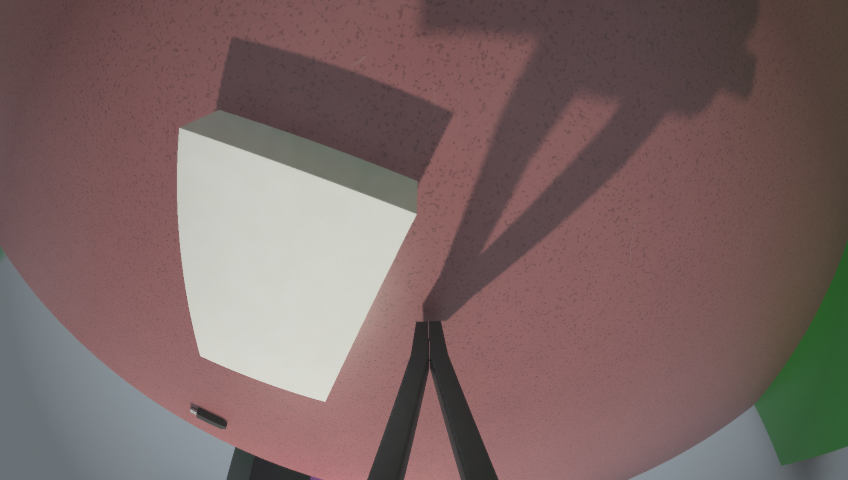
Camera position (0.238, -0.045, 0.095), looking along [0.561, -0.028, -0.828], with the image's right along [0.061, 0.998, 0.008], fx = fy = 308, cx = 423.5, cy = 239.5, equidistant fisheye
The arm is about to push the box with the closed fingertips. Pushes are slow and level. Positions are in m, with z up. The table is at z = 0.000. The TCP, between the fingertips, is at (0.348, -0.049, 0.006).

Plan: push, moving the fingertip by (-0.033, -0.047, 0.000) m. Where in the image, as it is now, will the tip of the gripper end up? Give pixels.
(308, 280)

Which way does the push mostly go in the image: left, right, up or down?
left

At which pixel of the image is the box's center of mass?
(272, 293)

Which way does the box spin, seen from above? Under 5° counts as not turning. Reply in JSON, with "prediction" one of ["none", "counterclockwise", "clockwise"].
{"prediction": "counterclockwise"}
